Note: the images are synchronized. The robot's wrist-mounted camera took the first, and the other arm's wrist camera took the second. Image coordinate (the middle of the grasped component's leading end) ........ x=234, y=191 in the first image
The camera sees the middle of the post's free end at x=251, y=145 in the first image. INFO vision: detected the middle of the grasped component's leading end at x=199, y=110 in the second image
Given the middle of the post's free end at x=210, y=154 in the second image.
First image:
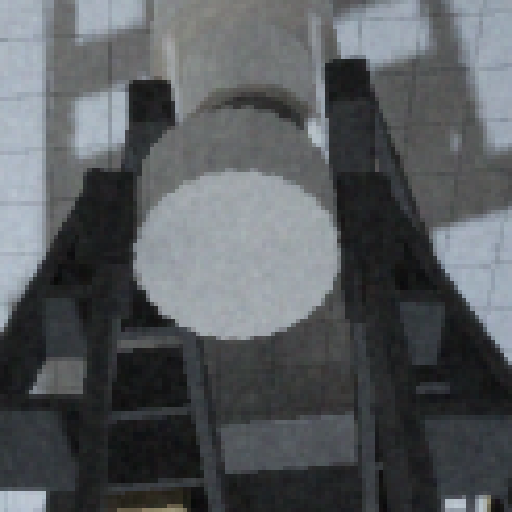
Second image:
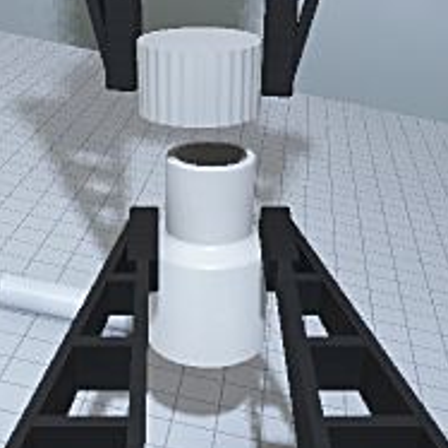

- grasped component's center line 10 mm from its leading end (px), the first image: x=236, y=234
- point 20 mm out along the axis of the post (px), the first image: x=256, y=227
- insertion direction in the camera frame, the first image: [0.01, -0.59, 0.81]
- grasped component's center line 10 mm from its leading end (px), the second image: x=199, y=64
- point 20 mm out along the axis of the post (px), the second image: x=212, y=65
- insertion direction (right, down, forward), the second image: [0.00, 0.91, 0.42]
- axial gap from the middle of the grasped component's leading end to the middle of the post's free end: 10.4 mm
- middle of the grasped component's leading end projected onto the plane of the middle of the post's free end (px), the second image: x=198, y=155
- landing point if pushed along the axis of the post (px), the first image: x=232, y=150
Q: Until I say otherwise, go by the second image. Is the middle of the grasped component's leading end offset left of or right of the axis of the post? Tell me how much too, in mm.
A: 2.7 mm left
